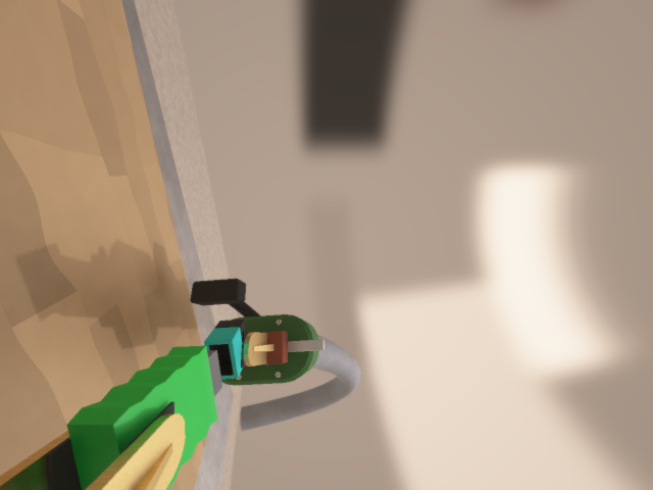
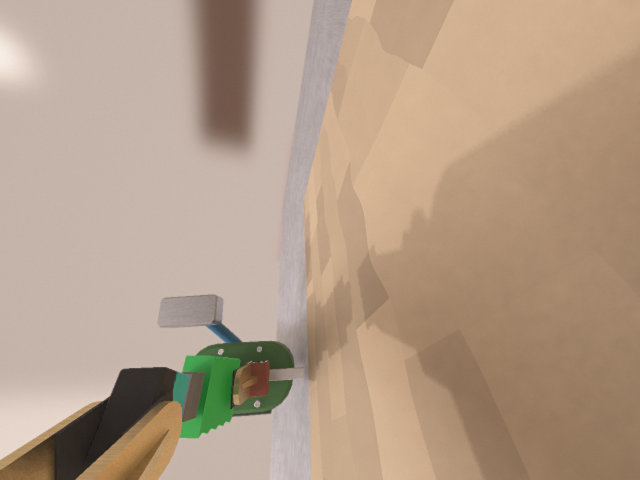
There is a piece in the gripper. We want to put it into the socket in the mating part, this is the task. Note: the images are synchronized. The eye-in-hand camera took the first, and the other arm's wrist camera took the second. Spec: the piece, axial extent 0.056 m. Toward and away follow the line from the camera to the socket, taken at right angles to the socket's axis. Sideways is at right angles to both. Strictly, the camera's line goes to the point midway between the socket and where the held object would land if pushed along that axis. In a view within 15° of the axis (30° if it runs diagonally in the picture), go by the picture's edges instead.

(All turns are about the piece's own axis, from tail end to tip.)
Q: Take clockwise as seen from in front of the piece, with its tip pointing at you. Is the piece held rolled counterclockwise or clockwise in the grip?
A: clockwise
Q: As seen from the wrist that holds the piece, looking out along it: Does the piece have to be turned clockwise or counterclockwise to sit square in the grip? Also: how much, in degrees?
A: clockwise, 4°
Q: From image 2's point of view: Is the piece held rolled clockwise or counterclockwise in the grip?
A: clockwise
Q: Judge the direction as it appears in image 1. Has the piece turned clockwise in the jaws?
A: no
